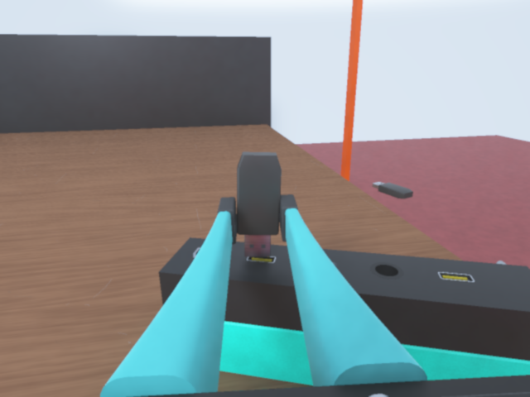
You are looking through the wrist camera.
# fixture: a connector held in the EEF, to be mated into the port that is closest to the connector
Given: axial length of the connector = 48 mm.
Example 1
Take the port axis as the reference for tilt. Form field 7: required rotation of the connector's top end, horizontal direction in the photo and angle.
Left, 2.0°
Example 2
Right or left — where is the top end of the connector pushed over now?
It is pushed over to the right.
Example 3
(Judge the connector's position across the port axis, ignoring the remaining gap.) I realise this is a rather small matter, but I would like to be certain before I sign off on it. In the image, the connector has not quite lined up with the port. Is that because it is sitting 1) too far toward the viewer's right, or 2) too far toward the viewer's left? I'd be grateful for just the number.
2
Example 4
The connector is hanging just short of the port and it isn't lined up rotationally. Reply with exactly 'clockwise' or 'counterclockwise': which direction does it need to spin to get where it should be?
clockwise
